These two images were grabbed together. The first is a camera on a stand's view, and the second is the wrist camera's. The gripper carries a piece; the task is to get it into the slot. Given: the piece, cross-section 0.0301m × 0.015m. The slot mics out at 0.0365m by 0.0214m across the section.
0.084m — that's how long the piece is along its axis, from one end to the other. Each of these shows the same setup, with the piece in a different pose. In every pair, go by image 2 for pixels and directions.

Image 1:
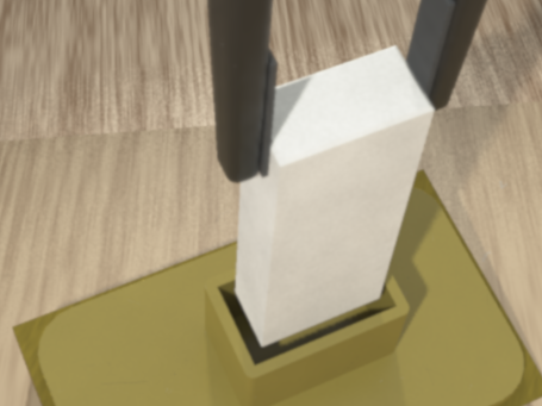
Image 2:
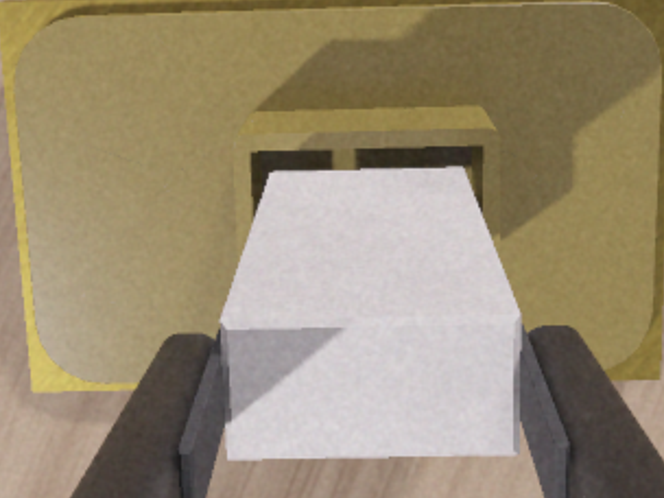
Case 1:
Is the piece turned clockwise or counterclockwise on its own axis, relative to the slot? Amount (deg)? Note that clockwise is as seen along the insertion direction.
0.0°
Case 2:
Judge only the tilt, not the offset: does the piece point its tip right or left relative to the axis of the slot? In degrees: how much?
0.0°
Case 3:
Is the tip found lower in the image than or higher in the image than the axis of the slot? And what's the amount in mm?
0.0 mm
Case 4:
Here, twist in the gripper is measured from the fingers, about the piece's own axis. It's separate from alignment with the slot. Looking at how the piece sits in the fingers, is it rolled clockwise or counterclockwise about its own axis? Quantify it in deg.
0.0°

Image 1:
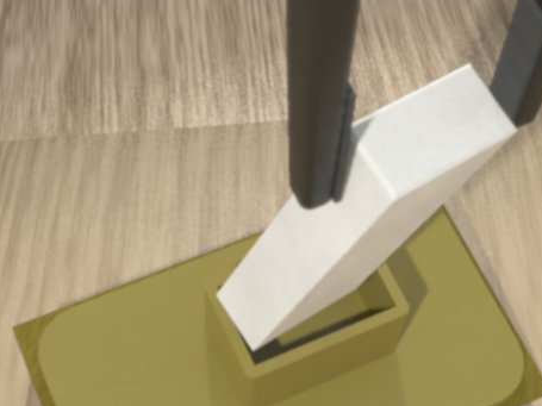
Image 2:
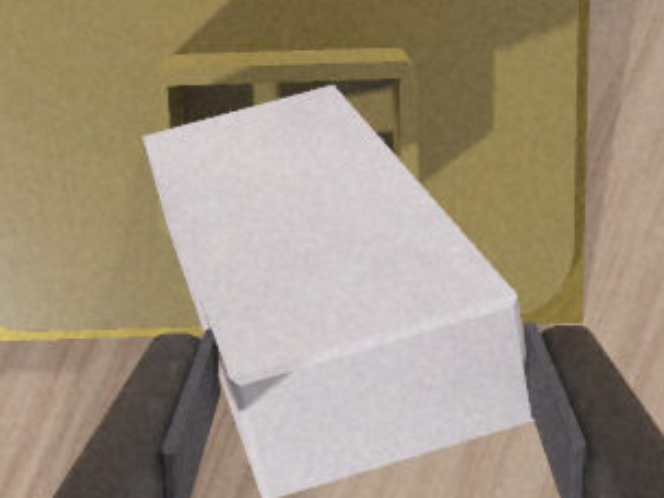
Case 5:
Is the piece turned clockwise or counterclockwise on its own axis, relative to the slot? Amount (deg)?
counterclockwise, 11.2°
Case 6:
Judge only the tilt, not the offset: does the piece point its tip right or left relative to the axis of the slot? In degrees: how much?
left, 12.2°
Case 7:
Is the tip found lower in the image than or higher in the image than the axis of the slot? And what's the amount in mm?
higher, 0.2 mm
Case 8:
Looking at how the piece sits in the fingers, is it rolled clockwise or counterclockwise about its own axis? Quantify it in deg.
counterclockwise, 9.9°
